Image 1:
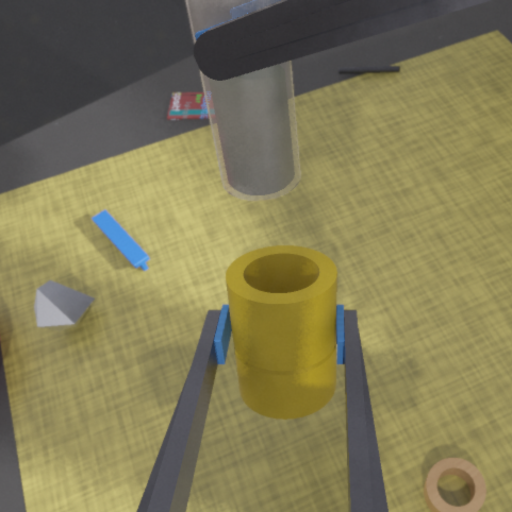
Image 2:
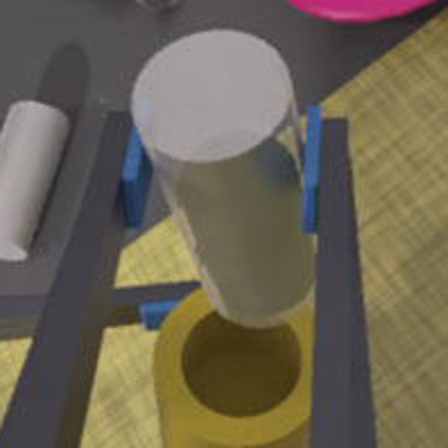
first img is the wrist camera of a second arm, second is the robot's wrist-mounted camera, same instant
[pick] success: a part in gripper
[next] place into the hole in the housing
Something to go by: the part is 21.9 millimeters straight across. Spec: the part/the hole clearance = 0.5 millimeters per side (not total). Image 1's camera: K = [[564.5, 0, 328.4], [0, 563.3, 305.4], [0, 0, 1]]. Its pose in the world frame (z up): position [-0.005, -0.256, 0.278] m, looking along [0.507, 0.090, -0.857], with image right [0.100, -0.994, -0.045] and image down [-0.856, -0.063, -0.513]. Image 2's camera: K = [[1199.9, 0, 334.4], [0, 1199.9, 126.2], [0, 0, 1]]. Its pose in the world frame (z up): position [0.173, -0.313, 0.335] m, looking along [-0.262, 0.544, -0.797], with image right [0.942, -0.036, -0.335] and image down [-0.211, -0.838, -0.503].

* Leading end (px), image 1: (262, 181)
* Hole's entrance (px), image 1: (281, 272)
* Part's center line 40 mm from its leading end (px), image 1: (240, 30)
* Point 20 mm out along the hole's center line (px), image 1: (278, 211)
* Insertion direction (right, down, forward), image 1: [0.00, 0.82, 0.57]
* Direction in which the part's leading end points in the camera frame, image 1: [0.04, 0.71, 0.70]
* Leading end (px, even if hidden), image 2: (266, 271)
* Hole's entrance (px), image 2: (241, 359)
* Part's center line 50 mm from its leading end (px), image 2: (214, 105)
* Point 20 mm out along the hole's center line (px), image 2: (243, 315)
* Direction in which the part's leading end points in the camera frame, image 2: [0.09, 0.56, 0.83]
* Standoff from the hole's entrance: 27.3 mm
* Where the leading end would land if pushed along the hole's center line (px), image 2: (261, 335)
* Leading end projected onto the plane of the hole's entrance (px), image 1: (268, 265)
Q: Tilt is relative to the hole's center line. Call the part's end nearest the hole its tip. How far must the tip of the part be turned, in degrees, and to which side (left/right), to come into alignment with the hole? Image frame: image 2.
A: 10 degrees, left
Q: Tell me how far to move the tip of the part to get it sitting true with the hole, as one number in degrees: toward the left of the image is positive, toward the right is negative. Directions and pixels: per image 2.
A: 10°
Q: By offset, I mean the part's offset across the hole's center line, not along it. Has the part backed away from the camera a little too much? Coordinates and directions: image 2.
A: Yes
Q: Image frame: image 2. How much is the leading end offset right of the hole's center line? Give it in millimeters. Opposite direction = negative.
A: 3.4
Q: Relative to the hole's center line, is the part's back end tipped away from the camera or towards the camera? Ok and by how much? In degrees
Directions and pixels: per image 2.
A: Away, 1 deg
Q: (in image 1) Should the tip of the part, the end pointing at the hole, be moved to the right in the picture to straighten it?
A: No
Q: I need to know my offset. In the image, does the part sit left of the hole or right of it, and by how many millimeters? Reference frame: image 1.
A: Left of it, 3.9 mm
